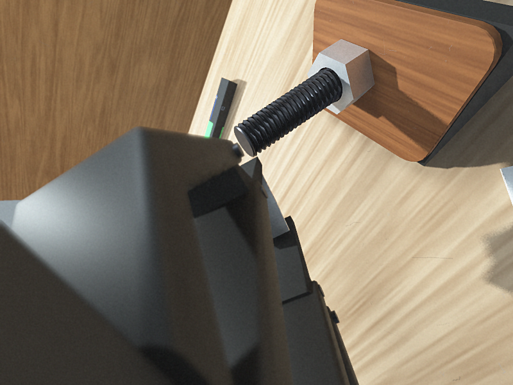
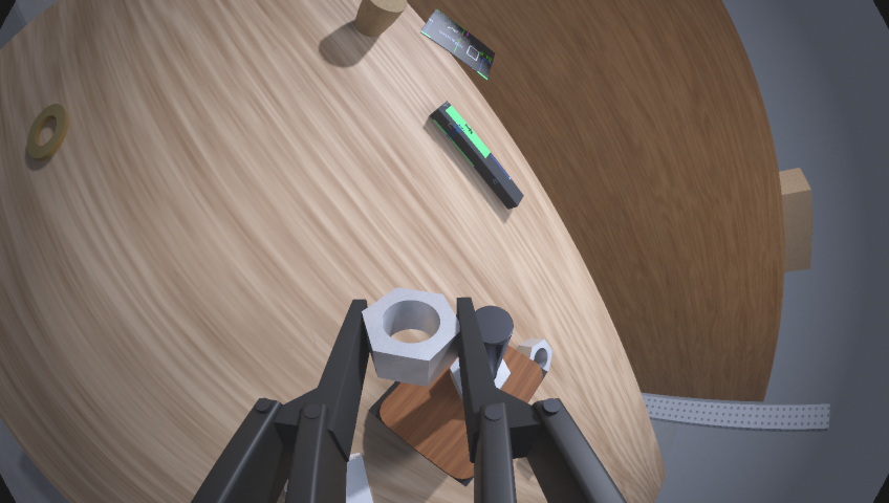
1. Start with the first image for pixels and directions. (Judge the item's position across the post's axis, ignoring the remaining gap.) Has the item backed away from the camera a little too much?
No
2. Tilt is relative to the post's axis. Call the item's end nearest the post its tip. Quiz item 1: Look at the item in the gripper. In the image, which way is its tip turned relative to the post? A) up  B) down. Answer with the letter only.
B
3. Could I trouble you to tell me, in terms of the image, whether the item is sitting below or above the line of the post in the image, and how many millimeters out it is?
Below, 35.4 mm
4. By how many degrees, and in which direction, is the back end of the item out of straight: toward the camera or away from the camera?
12.7°, away from the camera
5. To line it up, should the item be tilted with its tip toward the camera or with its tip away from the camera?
Tilt it 12.7° with its tip away from the camera.
